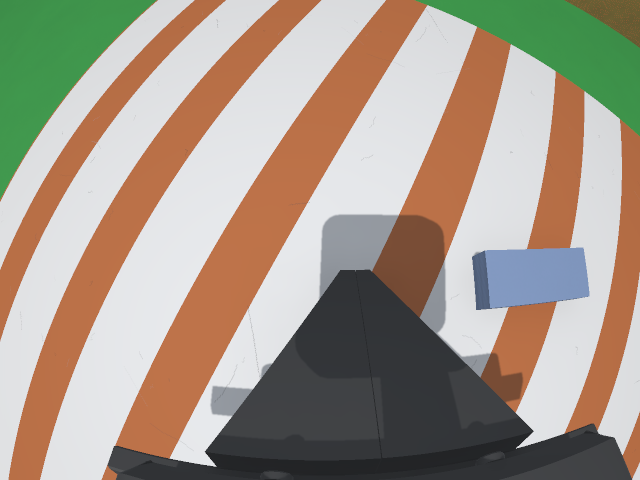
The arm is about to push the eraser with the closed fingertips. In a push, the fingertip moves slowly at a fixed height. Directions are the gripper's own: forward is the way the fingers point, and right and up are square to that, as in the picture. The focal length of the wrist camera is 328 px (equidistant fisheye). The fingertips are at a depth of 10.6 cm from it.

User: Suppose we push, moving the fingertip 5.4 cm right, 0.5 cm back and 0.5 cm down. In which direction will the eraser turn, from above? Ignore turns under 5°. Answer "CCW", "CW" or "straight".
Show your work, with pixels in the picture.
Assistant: The push goes from (353, 286) to (500, 301).
In the picture, it goes mostly right.
The center of mass is at (535, 277).
The push's line passes below the center of mass.
Pushing right, below the center of mass, turns it counterclockwise.
Answer: CCW
